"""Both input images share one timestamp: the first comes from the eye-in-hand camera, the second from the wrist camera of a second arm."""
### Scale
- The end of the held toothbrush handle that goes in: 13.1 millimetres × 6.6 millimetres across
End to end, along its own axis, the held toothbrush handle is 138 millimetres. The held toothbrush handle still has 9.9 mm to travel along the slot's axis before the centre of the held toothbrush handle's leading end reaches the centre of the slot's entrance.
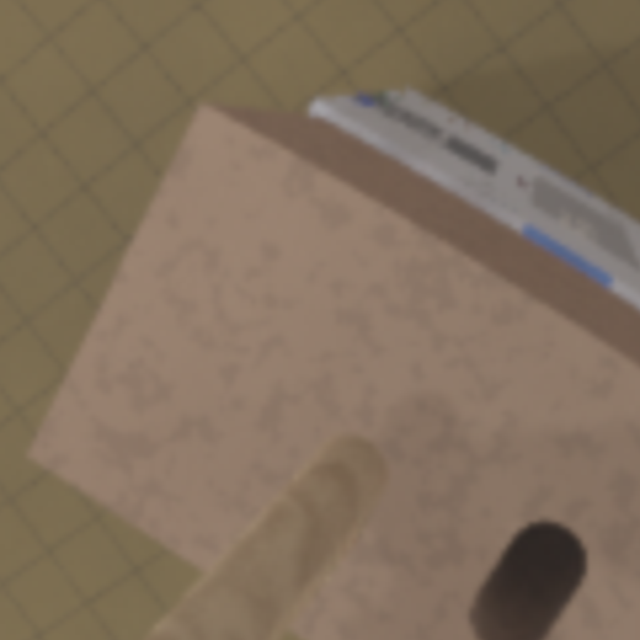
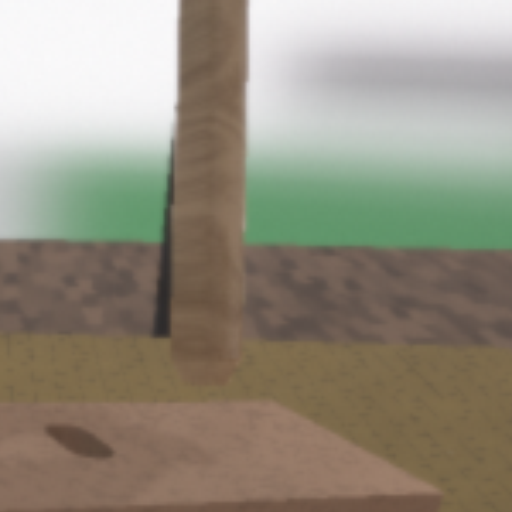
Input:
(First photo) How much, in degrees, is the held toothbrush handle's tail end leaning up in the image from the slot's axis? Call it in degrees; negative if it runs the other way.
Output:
-16

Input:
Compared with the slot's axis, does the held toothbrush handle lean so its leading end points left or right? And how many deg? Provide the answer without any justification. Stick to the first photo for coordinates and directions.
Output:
right, 7 degrees

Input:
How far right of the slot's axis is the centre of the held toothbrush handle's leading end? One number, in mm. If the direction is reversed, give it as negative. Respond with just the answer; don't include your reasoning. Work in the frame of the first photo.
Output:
-15.6

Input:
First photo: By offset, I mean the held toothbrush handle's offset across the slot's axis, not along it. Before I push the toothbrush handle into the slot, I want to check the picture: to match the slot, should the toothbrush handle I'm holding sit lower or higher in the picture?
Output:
lower

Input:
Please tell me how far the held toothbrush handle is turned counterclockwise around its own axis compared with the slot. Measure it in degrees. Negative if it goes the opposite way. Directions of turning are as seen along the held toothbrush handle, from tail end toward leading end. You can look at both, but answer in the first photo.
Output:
0
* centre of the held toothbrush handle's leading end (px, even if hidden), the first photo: [354, 476]
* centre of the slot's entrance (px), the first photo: [528, 590]
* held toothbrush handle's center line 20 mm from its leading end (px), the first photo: [262, 586]
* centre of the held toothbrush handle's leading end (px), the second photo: [204, 384]
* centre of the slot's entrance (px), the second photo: [78, 440]
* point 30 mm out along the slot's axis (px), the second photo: [115, 245]
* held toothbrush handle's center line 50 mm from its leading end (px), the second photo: [211, 49]
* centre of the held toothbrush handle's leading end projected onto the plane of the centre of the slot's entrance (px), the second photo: [191, 445]
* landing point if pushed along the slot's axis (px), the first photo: [378, 457]
